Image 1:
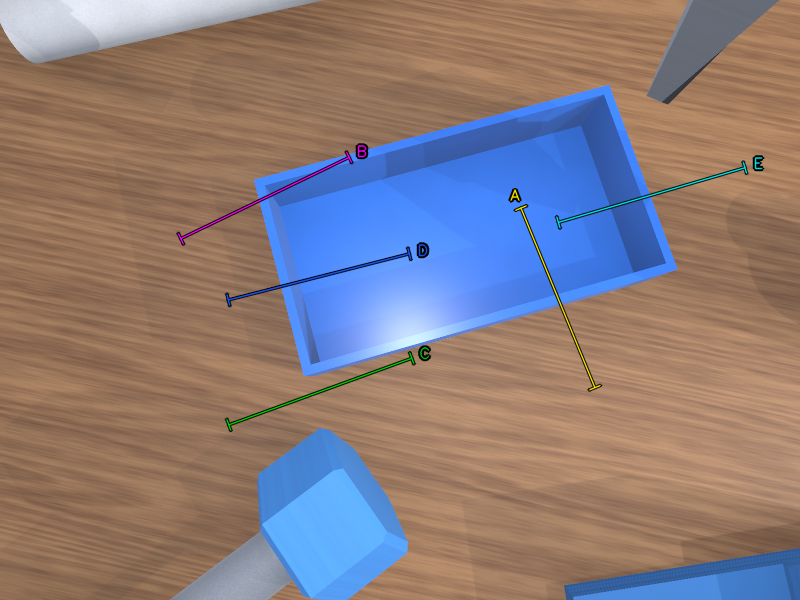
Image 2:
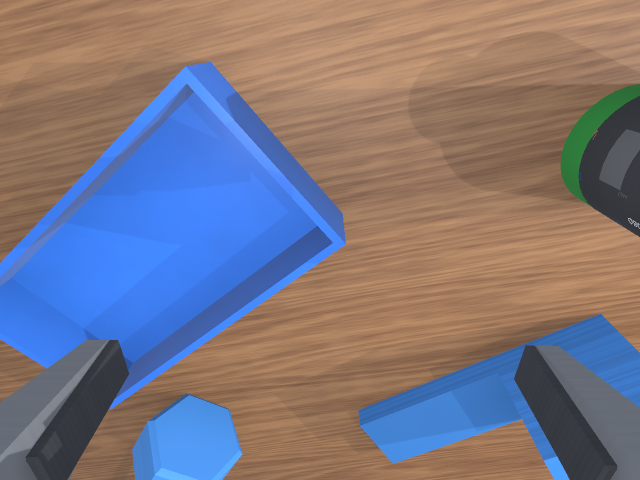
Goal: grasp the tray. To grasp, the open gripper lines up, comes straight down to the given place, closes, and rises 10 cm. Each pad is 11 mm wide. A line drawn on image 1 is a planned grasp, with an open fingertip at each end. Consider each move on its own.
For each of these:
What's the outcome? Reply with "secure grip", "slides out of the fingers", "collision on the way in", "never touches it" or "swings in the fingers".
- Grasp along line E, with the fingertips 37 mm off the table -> never touches it
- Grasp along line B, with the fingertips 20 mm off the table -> collision on the way in
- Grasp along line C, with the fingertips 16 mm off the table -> collision on the way in
